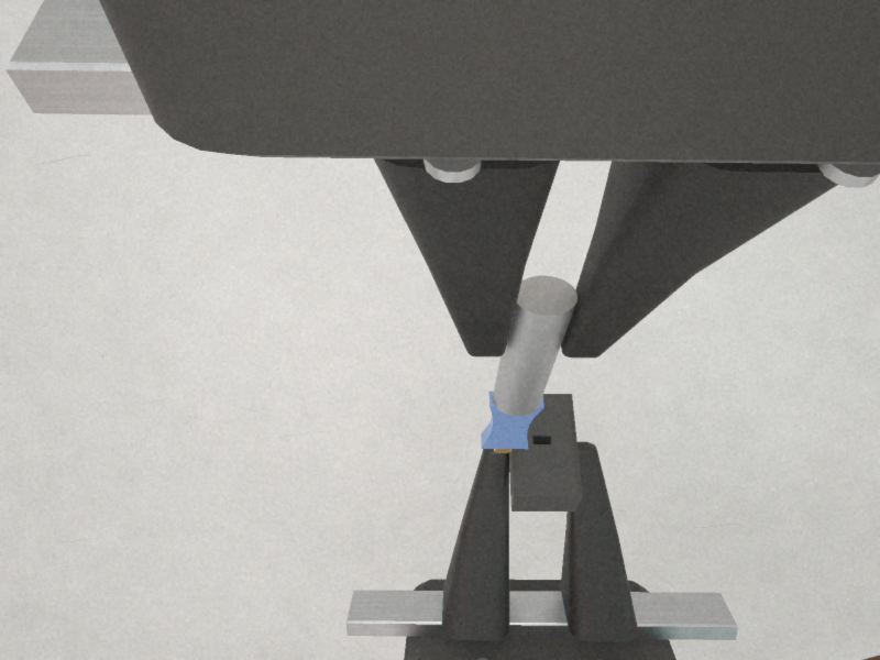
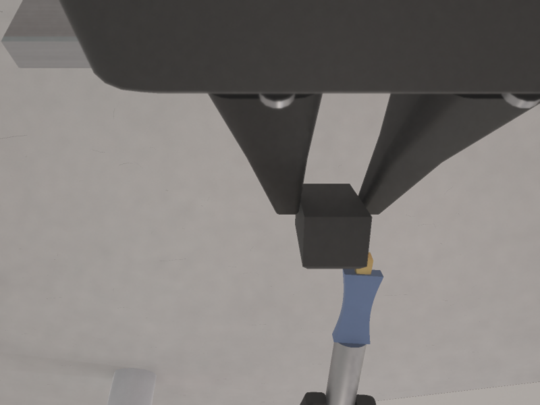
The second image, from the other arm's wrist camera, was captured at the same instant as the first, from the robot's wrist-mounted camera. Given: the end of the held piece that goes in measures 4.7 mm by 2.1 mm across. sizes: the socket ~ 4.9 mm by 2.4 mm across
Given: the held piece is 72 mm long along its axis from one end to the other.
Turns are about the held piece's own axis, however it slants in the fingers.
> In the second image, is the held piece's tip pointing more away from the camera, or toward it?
Toward
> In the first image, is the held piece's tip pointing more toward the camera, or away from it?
Away
